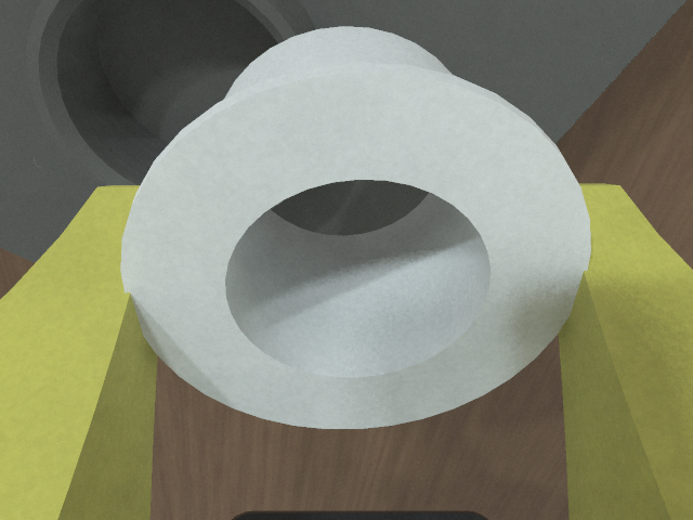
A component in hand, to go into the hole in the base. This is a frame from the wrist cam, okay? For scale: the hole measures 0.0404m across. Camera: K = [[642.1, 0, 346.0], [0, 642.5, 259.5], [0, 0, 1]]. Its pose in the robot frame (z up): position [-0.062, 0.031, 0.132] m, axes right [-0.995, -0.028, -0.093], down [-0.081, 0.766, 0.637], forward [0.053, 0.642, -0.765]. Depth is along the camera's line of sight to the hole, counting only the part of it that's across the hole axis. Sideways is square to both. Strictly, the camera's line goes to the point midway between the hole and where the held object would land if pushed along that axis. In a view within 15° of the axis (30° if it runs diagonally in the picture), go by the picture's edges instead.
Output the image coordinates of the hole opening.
(175, 107)

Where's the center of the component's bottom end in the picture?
(345, 155)

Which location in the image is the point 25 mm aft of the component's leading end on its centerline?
(356, 271)

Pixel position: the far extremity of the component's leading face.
(296, 249)

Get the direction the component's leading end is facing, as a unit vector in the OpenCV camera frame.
[-0.05, -0.64, 0.77]

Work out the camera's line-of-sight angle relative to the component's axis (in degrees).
31°

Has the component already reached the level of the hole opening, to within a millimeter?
No

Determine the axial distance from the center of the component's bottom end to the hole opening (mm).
14.5 mm

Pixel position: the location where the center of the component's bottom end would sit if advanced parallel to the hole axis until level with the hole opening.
(353, 108)

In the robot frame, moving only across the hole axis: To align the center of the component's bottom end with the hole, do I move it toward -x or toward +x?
+x

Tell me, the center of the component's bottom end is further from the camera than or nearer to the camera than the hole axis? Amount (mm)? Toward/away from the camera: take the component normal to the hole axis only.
Nearer, 13.3 mm

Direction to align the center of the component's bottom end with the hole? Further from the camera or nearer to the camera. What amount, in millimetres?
Further, 13.3 mm

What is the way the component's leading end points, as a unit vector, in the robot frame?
[0.15, 0.00, -0.99]

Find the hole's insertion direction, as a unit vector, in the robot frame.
[0.00, 0.00, -1.00]

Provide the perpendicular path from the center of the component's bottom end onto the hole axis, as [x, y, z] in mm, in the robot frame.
[29.1, 2.0, 0.0]

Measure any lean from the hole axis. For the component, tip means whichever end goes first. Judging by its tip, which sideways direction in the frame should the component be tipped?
Right

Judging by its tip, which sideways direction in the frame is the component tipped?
Left

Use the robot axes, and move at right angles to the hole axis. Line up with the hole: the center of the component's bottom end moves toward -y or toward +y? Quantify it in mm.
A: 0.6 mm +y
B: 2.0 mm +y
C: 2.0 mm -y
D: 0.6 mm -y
B

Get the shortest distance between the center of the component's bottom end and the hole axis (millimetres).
29.1 mm
